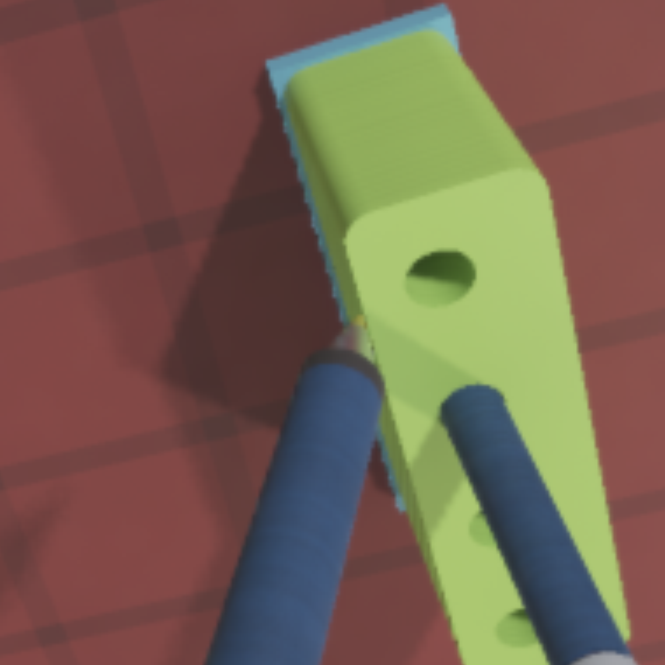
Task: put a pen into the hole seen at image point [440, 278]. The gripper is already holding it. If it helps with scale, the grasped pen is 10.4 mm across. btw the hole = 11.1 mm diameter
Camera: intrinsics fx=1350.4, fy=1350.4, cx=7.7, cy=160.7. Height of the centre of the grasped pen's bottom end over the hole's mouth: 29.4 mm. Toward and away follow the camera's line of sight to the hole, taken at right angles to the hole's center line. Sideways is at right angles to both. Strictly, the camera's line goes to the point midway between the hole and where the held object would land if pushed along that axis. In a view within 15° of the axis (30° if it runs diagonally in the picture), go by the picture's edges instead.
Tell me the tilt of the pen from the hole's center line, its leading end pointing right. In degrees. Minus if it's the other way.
20

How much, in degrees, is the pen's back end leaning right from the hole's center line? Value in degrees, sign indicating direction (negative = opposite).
-20

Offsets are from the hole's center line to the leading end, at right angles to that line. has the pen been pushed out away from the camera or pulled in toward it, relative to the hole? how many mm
pulled in toward the camera, 24 mm

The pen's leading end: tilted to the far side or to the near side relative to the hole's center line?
Far side

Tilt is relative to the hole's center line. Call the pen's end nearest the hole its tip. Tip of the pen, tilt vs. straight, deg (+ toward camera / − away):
-11°

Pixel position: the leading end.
(359, 318)

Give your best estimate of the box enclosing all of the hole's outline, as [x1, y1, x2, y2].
[404, 249, 476, 307]

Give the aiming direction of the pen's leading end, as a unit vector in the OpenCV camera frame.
[0.37, -0.48, 0.80]

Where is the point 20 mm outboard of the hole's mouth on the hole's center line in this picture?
(481, 361)

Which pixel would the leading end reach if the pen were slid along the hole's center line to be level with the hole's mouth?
(311, 197)
